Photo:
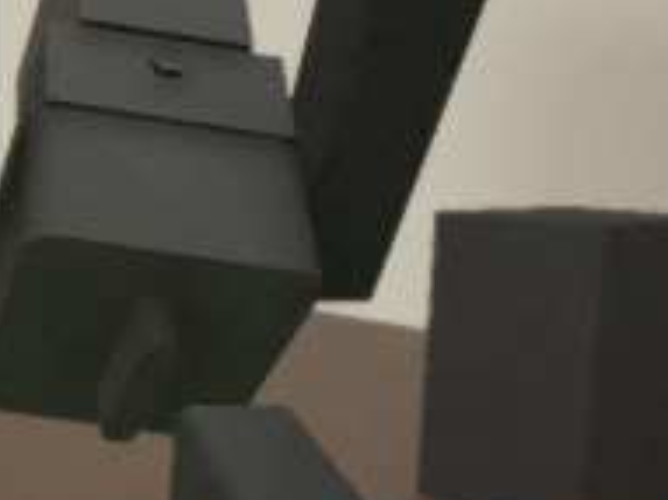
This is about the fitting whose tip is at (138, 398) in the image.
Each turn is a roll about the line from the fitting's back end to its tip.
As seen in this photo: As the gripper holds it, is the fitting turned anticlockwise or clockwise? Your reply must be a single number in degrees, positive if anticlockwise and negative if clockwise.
-11
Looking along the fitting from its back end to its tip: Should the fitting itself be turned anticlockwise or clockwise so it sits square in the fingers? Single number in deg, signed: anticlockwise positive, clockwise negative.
-11
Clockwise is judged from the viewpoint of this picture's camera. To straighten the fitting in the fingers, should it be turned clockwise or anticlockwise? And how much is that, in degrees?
11° anticlockwise
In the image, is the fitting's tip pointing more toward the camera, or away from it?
Toward
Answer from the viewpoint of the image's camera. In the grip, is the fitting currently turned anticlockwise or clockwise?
Clockwise
